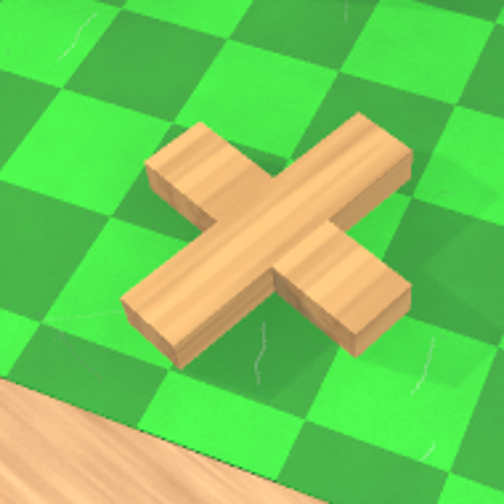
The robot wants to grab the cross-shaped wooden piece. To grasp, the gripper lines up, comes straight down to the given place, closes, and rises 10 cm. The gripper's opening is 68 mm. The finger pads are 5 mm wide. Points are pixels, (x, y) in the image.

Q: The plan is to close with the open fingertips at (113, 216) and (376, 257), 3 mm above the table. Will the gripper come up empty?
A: No.
